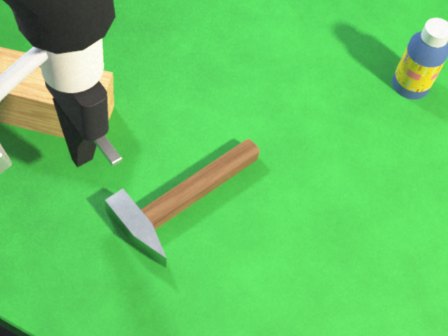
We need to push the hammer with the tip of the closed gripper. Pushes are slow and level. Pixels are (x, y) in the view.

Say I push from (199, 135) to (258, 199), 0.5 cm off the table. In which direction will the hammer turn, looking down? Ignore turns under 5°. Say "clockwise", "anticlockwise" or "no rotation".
clockwise
